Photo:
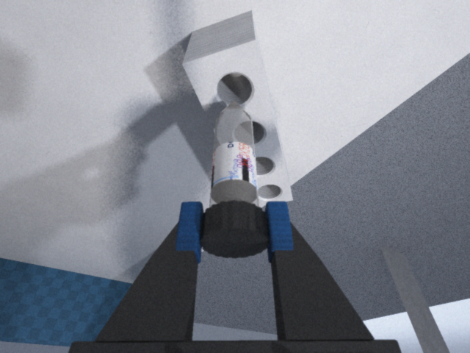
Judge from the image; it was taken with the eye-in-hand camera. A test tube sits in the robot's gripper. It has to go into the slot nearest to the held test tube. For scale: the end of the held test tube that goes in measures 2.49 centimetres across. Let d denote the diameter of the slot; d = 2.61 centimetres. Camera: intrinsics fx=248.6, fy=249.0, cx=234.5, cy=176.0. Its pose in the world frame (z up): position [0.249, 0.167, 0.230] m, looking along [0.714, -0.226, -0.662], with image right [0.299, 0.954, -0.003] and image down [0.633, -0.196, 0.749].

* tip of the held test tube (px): (233, 105)
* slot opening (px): (234, 91)
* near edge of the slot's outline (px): (234, 74)
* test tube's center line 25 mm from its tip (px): (233, 126)
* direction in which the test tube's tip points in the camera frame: [-0.01, -0.76, 0.65]
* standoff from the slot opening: 10.1 mm
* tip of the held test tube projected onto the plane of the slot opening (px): (233, 97)
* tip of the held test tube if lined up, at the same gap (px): (234, 98)

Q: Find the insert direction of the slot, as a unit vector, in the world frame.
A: [0.00, 0.00, -1.00]

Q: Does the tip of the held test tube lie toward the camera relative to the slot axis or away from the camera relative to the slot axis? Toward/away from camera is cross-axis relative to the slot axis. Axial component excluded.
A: away

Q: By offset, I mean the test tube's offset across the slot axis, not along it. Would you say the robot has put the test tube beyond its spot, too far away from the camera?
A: Yes

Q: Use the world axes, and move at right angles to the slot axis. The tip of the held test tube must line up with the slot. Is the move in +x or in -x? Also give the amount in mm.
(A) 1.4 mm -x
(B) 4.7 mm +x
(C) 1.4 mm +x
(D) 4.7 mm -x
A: D

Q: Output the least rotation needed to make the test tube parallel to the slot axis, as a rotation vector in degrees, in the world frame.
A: [0, -1, 0]

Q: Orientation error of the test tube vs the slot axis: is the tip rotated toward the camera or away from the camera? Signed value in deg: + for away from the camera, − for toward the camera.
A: -1.3

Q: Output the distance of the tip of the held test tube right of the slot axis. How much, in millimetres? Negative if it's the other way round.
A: -0.3

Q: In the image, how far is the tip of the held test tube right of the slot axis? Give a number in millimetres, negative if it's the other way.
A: -0.3

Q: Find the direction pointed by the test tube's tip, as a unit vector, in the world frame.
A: [-0.02, 0.00, -1.00]
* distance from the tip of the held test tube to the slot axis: 5.0 mm
